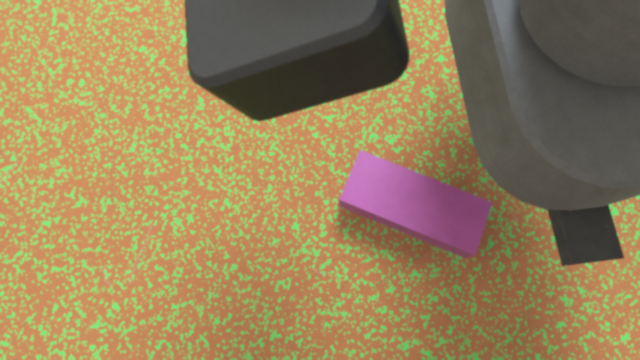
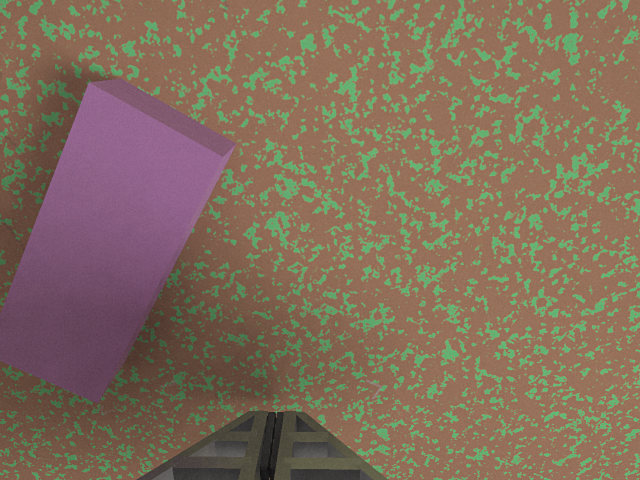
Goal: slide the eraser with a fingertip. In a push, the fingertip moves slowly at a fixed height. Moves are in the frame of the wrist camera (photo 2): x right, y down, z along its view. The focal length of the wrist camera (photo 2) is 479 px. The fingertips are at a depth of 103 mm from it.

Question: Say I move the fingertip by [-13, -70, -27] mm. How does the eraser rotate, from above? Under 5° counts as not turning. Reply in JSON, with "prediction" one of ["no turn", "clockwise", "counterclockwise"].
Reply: {"prediction": "counterclockwise"}

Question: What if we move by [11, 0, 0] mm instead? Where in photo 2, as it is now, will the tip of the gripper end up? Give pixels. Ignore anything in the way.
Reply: [329, 418]
